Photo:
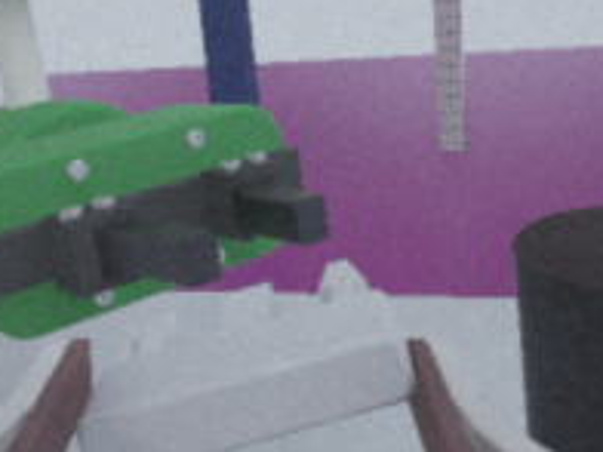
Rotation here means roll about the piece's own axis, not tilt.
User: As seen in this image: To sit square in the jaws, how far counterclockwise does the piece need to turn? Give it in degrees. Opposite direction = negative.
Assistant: -16

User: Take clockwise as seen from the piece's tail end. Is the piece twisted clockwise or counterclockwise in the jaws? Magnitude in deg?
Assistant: Counterclockwise, 16 degrees

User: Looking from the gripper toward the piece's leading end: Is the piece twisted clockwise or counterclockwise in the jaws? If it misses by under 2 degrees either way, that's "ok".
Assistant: Counterclockwise

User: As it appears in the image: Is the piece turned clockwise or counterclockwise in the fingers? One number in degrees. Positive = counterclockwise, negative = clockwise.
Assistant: 16
